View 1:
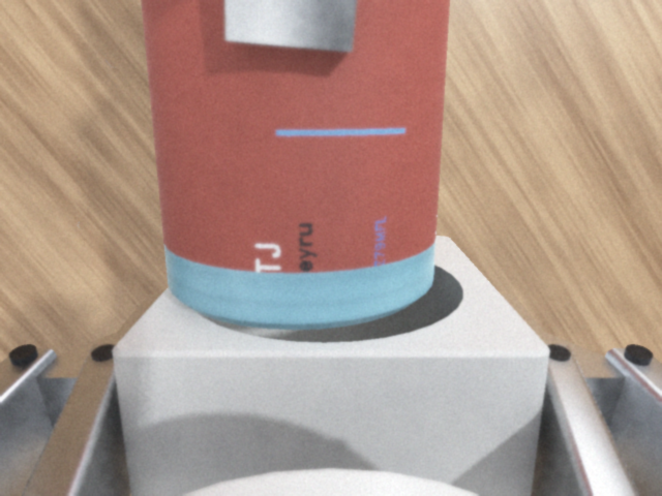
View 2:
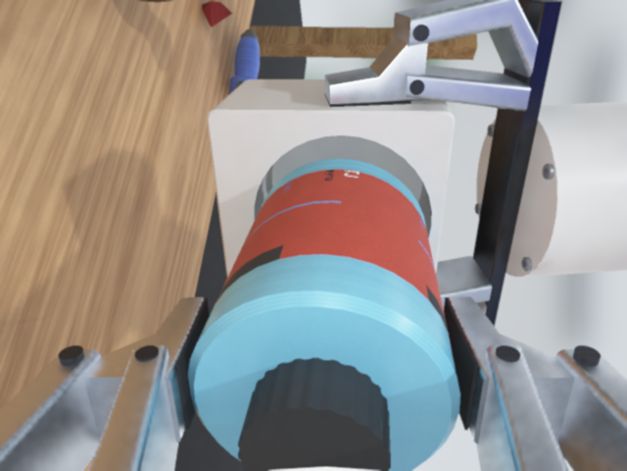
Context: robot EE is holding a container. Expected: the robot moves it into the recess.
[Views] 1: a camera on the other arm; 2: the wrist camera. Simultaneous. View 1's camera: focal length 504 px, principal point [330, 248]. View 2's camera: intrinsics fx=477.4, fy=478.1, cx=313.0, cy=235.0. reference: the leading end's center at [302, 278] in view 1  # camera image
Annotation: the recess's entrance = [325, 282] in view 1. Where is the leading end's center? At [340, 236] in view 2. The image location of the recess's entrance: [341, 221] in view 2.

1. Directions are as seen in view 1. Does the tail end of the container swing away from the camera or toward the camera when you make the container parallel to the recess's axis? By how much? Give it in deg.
0.0°
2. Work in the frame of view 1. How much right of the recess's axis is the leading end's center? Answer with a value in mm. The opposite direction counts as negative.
-5.2
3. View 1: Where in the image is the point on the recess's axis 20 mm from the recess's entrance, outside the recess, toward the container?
[325, 193]
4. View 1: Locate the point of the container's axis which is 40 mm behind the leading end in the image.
[299, 91]
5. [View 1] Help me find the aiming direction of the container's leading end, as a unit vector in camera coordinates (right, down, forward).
[0.00, 0.96, 0.27]
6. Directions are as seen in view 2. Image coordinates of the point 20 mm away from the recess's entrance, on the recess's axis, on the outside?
[337, 252]
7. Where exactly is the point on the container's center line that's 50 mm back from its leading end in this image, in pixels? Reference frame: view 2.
[328, 333]
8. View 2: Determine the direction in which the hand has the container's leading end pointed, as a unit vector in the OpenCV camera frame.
[0.11, -0.48, 0.87]
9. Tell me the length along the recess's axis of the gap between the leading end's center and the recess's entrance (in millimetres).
0.7 mm
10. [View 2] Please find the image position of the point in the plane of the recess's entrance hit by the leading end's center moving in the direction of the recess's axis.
[340, 235]
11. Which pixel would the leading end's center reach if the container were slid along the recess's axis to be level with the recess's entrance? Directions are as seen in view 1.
[302, 281]
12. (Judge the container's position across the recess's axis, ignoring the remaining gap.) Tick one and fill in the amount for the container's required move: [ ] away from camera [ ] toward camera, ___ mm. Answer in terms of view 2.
Toward camera, 5.2 mm
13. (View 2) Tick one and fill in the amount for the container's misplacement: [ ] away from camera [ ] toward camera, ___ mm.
Away from camera, 5.2 mm
